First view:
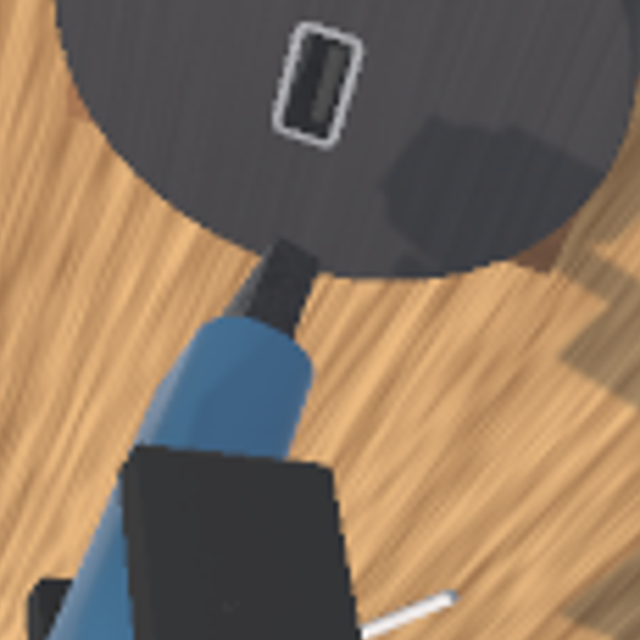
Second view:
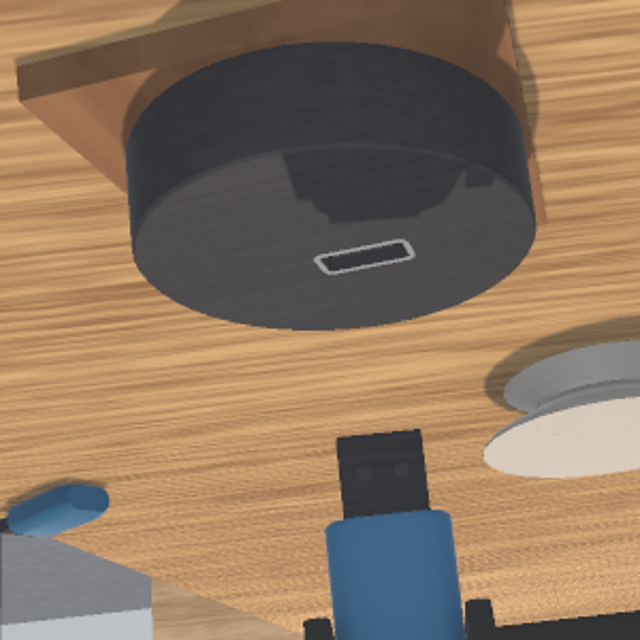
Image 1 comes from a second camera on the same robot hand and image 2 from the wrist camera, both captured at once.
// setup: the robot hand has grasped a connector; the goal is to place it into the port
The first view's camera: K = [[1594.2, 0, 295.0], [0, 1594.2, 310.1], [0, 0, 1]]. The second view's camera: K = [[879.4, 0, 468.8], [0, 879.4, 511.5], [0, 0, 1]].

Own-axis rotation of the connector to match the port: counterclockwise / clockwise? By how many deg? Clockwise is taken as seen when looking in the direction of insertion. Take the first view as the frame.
14 degrees counterclockwise
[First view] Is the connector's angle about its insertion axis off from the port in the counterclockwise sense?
No.
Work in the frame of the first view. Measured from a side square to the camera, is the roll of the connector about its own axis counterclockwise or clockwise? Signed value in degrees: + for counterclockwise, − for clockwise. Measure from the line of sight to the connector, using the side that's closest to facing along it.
-11
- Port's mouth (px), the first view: (316, 86)
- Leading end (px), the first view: (271, 285)
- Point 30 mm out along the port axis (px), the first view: (233, 288)
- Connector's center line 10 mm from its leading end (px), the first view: (240, 366)
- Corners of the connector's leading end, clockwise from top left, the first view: (278, 233), (323, 258), (265, 335), (222, 311)
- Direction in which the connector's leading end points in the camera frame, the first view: [0.25, -0.68, 0.68]
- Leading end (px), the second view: (378, 436)
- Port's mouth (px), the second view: (365, 257)
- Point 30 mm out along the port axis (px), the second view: (386, 451)
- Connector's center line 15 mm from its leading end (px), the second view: (390, 540)
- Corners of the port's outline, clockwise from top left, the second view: (318, 258), (401, 241), (410, 256), (330, 272)
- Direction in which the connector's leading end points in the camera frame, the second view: [-0.12, -0.98, 0.15]
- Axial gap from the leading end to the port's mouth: 28 mm
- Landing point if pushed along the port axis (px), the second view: (358, 248)
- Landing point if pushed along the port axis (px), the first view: (345, 94)
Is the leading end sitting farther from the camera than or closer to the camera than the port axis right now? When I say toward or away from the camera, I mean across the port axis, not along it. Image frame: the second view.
Closer
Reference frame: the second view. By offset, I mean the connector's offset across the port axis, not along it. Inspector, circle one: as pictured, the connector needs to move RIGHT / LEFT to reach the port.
Right
